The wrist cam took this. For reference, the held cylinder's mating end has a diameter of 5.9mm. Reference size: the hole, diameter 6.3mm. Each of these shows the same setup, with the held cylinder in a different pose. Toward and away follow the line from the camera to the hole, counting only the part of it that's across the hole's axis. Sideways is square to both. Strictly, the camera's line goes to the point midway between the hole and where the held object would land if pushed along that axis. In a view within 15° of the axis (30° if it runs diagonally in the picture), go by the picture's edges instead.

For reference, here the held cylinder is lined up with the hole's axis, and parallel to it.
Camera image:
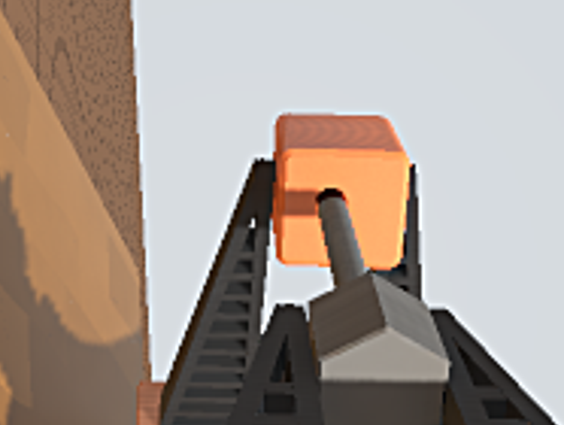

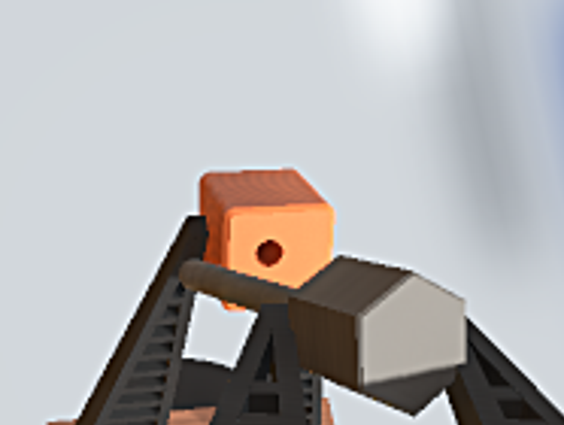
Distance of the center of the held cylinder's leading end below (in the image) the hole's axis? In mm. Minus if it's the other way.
-8.9
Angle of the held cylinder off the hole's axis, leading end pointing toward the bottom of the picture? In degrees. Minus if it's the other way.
13
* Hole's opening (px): (269, 253)
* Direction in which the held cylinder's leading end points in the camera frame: [-0.45, -0.14, 0.88]

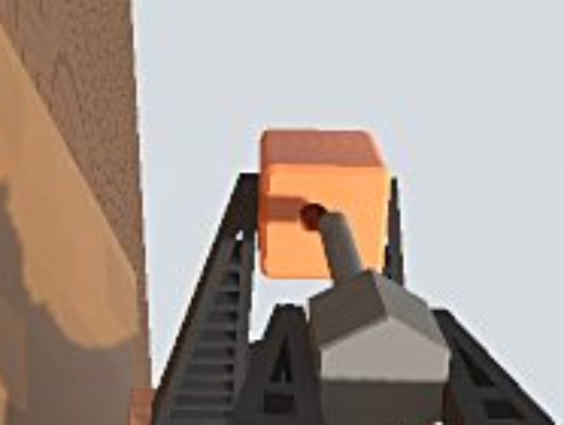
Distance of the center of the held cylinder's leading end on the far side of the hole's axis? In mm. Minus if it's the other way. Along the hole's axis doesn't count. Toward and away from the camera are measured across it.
-0.9
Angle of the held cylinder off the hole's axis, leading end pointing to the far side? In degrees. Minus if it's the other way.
3
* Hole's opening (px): (313, 217)
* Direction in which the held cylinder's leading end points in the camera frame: [-0.02, -0.34, 0.94]

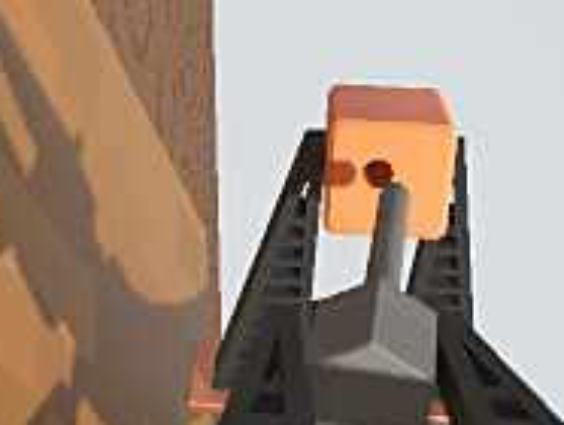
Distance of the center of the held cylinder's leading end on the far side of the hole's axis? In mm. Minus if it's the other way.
0.5
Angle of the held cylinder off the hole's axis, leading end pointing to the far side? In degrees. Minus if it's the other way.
-1
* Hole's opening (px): (377, 174)
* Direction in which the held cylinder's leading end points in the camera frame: [0.17, -0.45, 0.87]

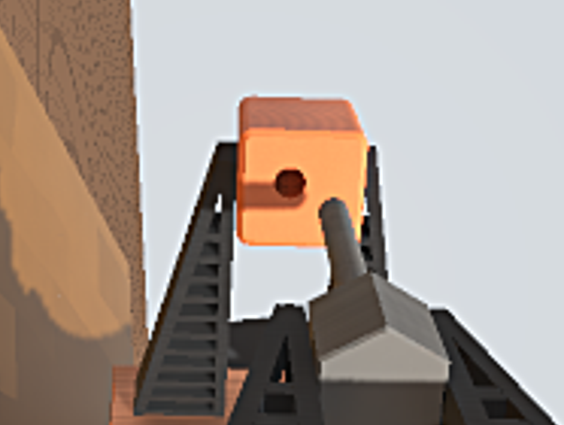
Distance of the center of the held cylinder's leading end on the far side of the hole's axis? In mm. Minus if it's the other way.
4.3
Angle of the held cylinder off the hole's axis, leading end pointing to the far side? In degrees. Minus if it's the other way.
0
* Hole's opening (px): (290, 183)
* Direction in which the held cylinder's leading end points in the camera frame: [-0.02, -0.39, 0.92]

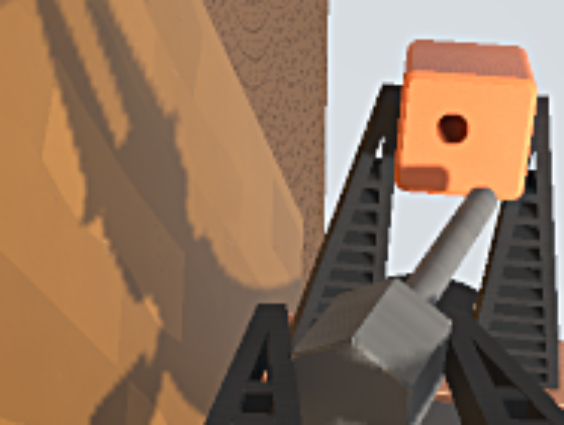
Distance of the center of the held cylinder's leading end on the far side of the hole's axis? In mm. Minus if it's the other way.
11.0
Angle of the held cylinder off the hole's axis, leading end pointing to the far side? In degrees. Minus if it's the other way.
-1
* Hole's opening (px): (452, 129)
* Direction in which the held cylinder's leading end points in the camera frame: [0.41, -0.43, 0.80]

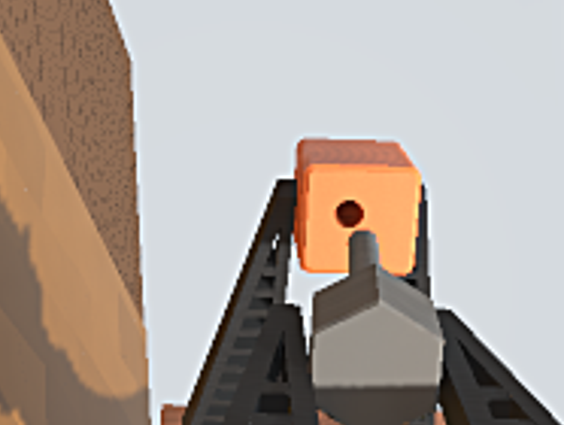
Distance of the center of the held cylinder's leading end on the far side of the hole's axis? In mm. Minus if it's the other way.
-1.2
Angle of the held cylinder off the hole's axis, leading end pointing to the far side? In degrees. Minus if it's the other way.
5
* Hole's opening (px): (349, 214)
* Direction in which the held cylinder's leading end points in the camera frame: [0.07, -0.27, 0.96]

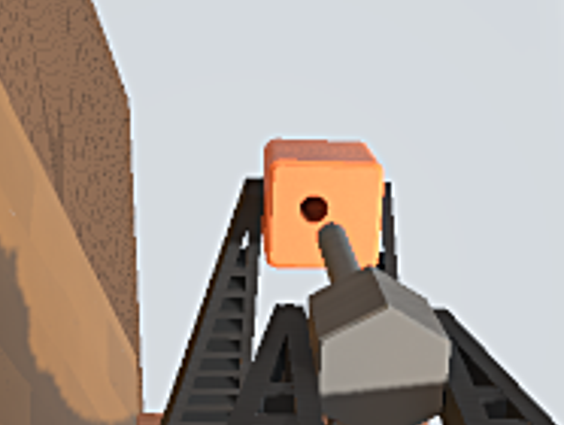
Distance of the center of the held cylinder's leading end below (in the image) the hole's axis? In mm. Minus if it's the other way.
-1.4
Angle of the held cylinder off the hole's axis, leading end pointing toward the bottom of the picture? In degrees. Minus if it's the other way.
0
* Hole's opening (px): (313, 209)
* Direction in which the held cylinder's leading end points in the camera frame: [-0.02, -0.30, 0.95]
